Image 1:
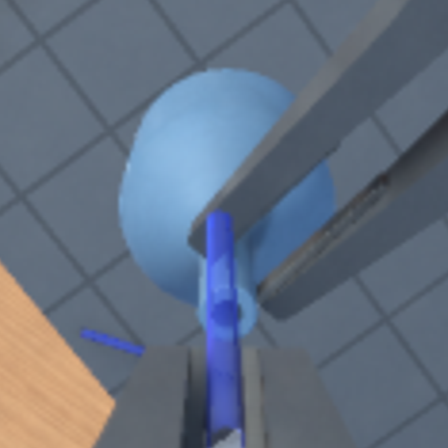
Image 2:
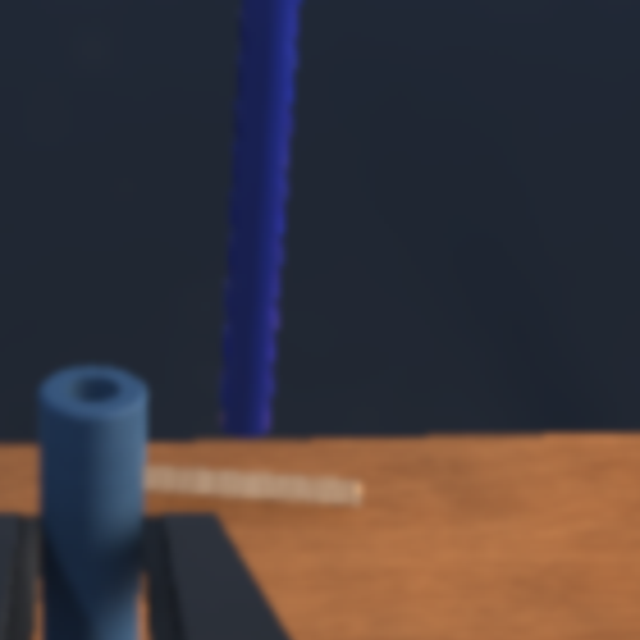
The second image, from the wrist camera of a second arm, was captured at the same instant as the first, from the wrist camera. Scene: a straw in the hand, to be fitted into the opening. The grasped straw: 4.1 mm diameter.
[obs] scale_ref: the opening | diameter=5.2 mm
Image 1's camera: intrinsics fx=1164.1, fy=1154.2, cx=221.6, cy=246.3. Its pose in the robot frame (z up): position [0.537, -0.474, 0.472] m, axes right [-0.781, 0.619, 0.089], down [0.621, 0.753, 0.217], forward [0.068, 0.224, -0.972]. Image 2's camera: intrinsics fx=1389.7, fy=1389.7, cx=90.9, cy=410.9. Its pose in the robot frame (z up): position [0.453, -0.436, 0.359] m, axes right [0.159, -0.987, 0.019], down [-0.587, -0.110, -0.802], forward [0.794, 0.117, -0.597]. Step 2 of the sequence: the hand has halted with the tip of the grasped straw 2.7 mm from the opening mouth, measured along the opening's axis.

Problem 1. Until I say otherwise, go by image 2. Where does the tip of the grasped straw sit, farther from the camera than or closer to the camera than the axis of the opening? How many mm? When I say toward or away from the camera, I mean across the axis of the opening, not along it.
Closer, 10.8 mm

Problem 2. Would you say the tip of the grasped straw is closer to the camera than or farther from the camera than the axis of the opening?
Closer
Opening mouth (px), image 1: (227, 314)
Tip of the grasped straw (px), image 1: (219, 222)
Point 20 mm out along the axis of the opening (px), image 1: (227, 363)
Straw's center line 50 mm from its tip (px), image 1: (223, 348)
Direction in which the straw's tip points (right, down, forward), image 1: [-0.01, -0.33, 0.95]
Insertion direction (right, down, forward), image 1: [0.00, -0.32, 0.95]
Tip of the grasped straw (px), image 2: (244, 426)
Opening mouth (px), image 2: (93, 389)
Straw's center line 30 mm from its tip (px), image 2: (265, 71)
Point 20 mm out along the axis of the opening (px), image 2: (96, 181)
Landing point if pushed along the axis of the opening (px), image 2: (242, 453)
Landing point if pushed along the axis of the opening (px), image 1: (219, 217)

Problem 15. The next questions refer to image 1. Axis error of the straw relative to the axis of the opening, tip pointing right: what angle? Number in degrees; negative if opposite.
-0.9
